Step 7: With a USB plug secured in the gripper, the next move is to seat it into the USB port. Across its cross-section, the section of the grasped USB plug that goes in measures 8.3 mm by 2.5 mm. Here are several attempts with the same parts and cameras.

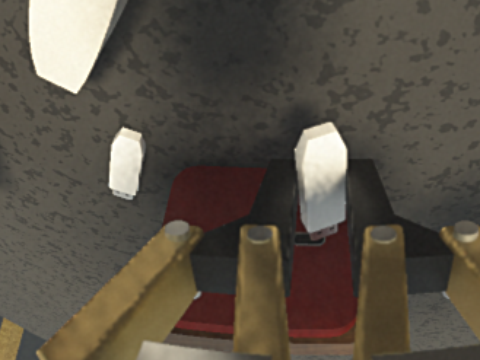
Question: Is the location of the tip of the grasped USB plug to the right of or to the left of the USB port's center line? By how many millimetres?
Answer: Right, 5 mm
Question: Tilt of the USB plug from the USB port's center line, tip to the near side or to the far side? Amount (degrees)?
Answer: Near side, 5 deg
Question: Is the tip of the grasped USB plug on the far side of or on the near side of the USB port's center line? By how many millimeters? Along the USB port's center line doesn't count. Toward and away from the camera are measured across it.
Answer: 0 mm
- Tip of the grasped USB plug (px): (323, 233)
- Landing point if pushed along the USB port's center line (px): (323, 239)

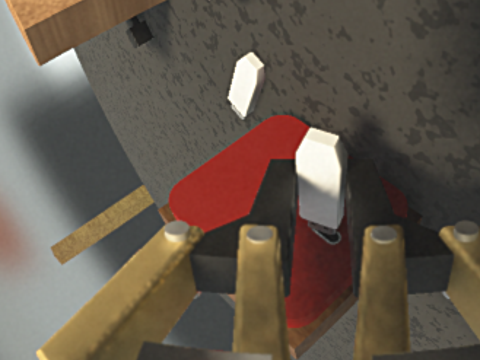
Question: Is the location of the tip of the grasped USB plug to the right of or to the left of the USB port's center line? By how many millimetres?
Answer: Left, 1 mm
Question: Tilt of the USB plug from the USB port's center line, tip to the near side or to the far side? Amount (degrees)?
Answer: 0 deg
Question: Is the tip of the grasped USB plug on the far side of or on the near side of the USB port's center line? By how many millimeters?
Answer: Far side, 1 mm
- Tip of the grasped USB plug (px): (321, 228)
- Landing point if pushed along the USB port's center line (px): (321, 228)

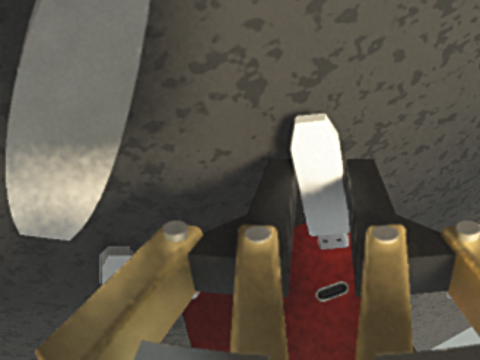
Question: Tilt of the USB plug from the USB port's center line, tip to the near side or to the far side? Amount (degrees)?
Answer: Near side, 17 deg
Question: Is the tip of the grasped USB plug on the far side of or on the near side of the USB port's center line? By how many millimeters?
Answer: Far side, 7 mm
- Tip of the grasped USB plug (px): (333, 245)
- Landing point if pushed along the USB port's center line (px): (332, 270)

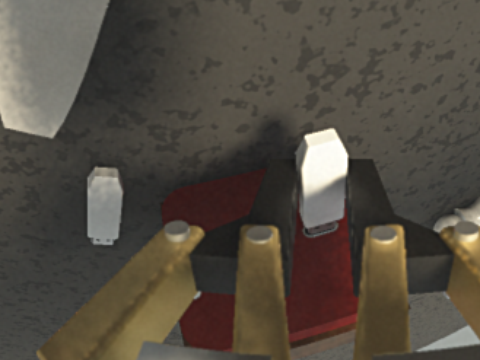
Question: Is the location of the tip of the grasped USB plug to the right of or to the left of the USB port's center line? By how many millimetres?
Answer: 0 mm
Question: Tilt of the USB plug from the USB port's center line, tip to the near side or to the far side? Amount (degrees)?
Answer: 0 deg
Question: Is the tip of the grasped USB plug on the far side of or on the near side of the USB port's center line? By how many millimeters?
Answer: 0 mm
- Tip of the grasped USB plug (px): (321, 227)
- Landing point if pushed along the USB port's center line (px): (321, 227)

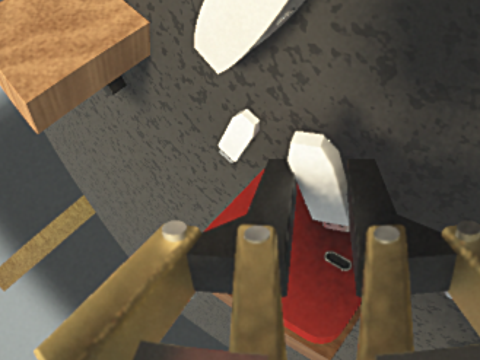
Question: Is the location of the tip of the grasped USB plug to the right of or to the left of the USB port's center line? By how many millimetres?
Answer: Left, 3 mm
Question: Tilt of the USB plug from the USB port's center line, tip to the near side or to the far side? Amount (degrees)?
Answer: Far side, 4 deg
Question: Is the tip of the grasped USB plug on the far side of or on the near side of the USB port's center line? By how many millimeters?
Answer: Near side, 3 mm
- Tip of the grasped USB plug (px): (337, 226)
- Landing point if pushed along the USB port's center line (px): (328, 266)
